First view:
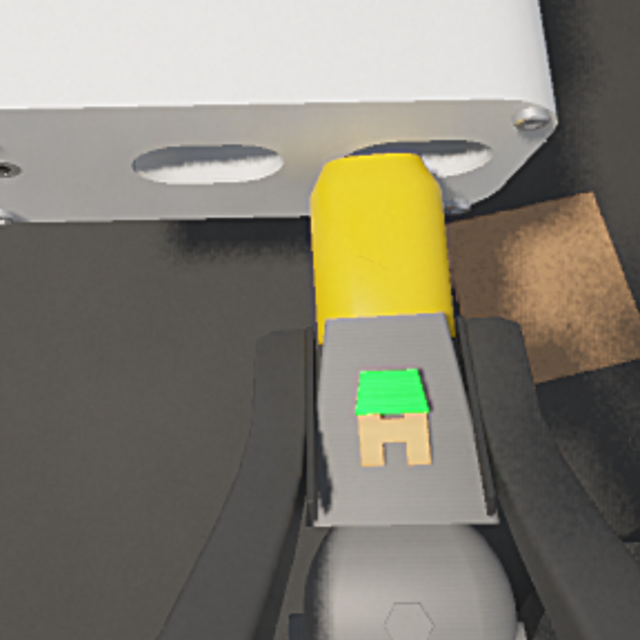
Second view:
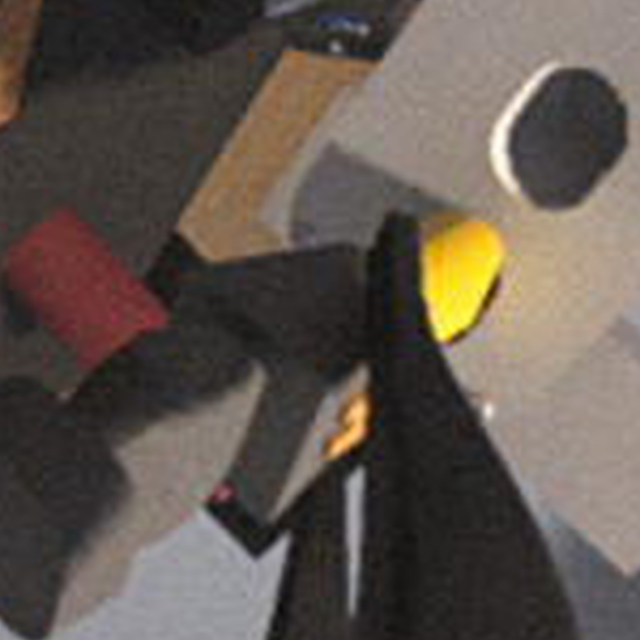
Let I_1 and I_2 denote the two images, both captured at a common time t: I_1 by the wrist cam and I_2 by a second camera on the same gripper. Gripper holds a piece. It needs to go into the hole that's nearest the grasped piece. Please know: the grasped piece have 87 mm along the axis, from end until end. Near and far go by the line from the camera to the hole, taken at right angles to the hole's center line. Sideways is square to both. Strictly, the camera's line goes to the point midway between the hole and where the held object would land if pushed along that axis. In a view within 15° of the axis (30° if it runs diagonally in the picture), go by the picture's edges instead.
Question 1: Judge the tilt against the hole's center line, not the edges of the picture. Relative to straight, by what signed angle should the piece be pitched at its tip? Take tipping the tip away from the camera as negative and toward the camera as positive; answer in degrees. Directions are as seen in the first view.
-5°

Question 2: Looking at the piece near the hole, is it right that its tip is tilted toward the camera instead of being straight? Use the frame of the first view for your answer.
Yes

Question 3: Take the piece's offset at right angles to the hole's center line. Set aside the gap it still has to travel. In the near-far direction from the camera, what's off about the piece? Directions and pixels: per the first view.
It's too near the camera.

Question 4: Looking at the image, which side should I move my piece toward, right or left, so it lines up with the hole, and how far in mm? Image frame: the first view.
Right, 6.6 mm

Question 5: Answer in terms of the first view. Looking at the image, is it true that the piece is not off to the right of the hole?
Yes

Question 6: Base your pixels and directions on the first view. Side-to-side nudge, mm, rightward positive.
6.6 mm
